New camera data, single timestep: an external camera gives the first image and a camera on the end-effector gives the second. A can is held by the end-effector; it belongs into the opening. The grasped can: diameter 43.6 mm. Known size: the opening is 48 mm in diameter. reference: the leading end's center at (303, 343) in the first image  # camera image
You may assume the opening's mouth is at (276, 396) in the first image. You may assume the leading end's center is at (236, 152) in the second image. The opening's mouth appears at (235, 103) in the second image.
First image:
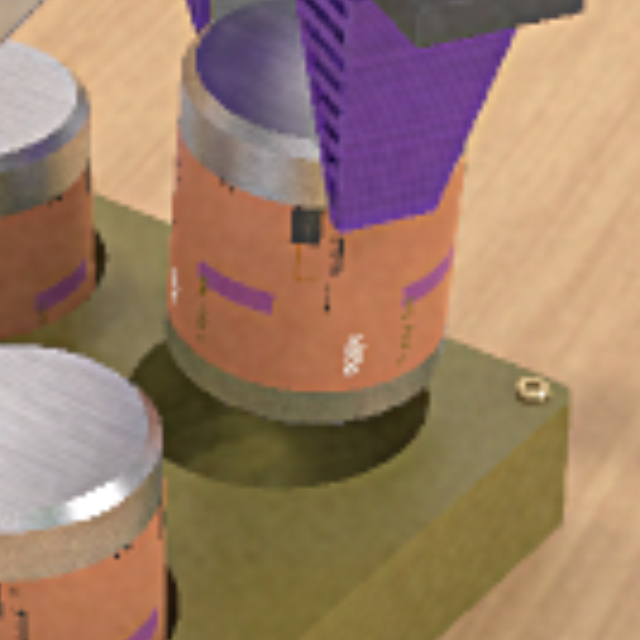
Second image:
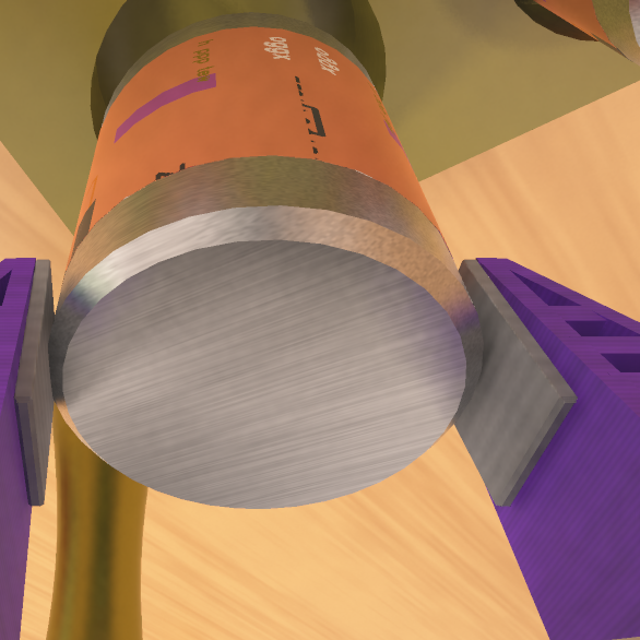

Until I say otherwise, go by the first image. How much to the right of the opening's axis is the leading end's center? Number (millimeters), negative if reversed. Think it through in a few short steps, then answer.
Leading end at (303, 343), opening at (276, 396)
Gap along the axis ≈ 9.2 mm
Pushed straight in, it lands at (302, 391)
Its miss has a component of 25.8 px to the right
Scale that way ≈ 6.34 px/mm
Offset = 25.8 / 6.34 = 4.1 mm
Answer: 4.1

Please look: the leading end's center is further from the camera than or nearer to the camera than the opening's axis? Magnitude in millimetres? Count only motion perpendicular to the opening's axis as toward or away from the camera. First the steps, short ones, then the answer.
The first image: leading end at (303, 343), opening at (276, 396)
The second image: leading end at (236, 152), opening at (235, 103)
Let g be the gap along the axis, d the offset away from the first image's camera, and s the offset to the right in the first image
s ≈ 4.1 mm
In the first image it looks 8.3 mm out along the axis: 0.81 g + 0.58 d = 8.3
In the second image it looks -1.8 mm across the axis (right is positive): 0.72 d - 0.69 s = -1.8
Solving: g = 9.2 mm, d = 1.4 mm
Answer: 1.4 mm further

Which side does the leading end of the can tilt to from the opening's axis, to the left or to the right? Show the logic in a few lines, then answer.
Leading end at (303, 343)
30 mm back along its center line: (317, 188)
If it were straight, that would be at (305, 182)
The difference has a component of 12.1 px to the right
At about 6.59 px/mm, that's 12.1 / 6.59 = 1.8 mm
Its tail end leans asin(1.8 / 30) = 3° that way, so its leading end points to the left
Answer: Left

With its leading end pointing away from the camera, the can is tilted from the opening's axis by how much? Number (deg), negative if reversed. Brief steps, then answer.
Leading end at (303, 343)
30 mm back along its center line: (317, 188)
If it were straight, that would be at (305, 182)
The difference has a component of 5.4 px nearer to the camera
At about 3.52 px/mm, that's 5.4 / 3.52 = 1.5 mm
Its tail end leans asin(1.5 / 30) = 3° that way, so its leading end points further from the camera
Answer: 3
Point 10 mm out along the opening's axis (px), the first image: (277, 344)
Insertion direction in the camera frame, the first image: [0.02, 0.84, 0.54]
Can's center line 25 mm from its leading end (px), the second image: (243, 244)
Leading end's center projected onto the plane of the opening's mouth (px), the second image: (230, 128)
